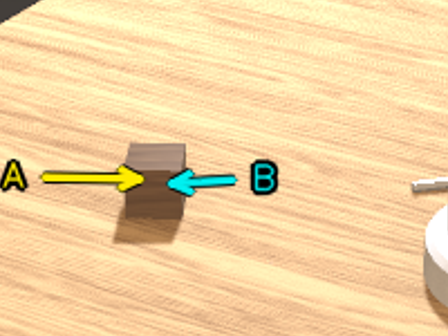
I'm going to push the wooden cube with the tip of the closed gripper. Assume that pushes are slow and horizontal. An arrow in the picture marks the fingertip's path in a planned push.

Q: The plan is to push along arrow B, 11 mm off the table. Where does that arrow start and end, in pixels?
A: From [232, 180] to [172, 183]

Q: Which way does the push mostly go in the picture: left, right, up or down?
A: left

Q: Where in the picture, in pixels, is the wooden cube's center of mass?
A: [156, 180]

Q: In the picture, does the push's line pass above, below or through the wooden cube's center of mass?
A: Through it

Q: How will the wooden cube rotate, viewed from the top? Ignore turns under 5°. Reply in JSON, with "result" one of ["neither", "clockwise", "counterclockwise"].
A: {"result": "neither"}
